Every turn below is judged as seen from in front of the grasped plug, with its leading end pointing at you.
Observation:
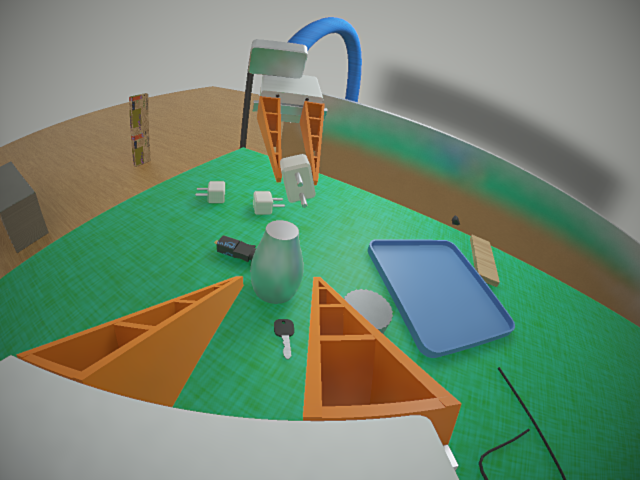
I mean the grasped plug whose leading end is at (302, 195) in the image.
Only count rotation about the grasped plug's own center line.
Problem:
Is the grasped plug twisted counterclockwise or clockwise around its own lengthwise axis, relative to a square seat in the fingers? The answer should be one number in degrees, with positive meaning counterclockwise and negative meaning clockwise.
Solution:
19
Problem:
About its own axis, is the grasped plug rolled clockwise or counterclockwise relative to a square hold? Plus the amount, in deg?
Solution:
Counterclockwise, 19°
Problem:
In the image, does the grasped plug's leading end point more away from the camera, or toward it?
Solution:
Toward
